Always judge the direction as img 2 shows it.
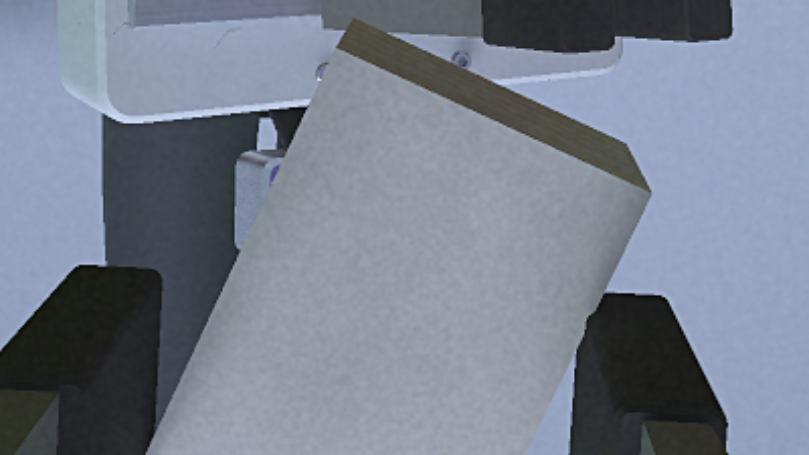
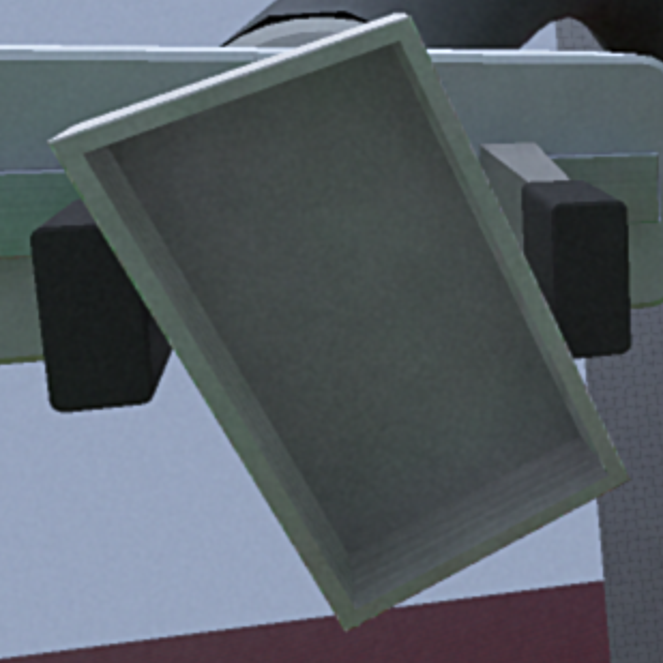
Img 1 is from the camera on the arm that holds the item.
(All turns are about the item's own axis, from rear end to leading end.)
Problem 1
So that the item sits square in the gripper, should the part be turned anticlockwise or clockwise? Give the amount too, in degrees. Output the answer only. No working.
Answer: clockwise, 21 degrees

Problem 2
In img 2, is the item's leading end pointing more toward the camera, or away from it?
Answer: toward

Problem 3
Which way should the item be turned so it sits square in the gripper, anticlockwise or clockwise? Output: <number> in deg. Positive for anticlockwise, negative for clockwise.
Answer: -21

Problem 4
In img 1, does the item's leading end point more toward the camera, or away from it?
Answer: away
